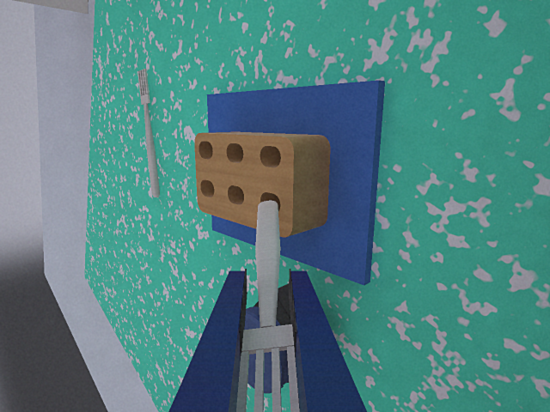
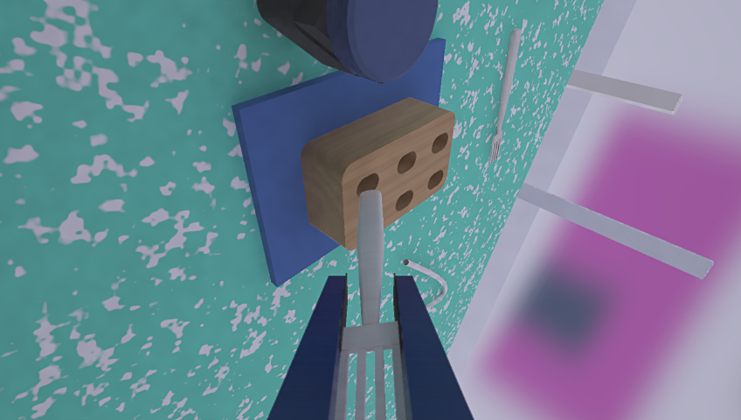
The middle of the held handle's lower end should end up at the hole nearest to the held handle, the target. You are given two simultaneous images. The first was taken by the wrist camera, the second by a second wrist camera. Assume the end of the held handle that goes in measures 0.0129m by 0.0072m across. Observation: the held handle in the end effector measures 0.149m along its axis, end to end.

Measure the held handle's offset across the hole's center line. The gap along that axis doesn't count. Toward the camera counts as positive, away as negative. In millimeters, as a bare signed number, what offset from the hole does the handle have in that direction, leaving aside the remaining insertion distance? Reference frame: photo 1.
4

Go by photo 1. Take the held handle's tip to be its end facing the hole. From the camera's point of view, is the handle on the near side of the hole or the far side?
The near side.

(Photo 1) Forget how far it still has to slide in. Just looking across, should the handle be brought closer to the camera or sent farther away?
farther away

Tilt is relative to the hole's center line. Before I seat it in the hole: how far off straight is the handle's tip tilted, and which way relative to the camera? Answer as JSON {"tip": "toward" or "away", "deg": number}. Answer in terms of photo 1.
{"tip": "away", "deg": 42}

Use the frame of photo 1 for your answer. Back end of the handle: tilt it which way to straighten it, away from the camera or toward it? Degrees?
Away from the camera, 42°

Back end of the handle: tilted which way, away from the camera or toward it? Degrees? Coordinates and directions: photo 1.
Toward the camera, 42°

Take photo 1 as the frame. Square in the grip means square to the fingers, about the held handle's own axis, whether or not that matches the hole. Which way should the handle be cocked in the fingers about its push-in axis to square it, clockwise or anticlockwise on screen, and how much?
clockwise, 9°

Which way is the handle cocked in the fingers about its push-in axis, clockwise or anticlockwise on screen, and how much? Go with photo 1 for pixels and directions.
anticlockwise, 9°

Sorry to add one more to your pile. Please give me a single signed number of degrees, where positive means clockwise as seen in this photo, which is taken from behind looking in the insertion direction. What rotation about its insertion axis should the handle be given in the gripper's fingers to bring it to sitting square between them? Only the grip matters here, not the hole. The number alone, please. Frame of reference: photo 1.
9

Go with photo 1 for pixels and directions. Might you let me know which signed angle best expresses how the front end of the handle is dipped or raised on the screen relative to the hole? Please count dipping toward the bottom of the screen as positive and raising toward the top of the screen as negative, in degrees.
-24°

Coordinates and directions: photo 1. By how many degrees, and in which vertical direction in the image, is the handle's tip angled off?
24° up
